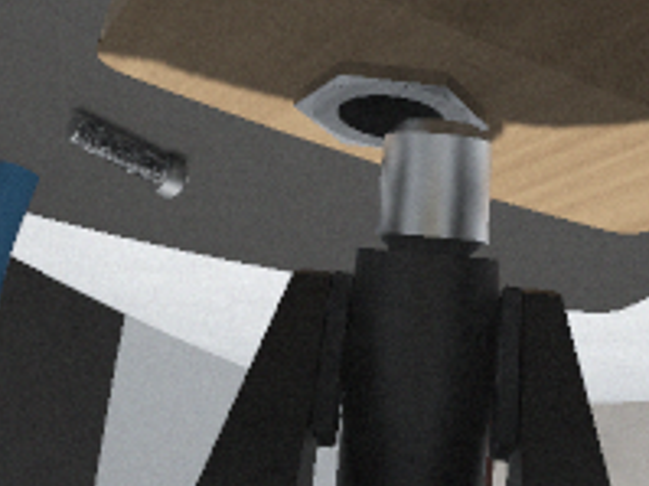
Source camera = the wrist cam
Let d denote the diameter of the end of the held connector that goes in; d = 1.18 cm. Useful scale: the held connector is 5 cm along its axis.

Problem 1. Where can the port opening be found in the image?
[390, 118]

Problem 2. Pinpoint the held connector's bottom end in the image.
[440, 125]

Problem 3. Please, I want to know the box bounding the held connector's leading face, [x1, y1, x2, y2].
[402, 118, 478, 131]

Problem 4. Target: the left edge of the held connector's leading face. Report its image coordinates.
[402, 121]

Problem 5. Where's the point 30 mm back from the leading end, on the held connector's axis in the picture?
[417, 401]

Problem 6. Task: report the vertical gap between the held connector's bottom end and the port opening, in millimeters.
3 mm

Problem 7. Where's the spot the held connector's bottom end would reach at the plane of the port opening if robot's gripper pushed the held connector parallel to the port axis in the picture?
[443, 98]

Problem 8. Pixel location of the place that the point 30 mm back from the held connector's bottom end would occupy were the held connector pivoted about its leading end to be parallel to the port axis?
[416, 403]

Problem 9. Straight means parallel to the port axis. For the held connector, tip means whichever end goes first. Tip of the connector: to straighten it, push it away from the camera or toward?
Away

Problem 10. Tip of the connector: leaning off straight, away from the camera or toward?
Toward

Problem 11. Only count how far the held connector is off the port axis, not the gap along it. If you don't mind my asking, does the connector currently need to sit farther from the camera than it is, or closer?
farther

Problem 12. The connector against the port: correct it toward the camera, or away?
away
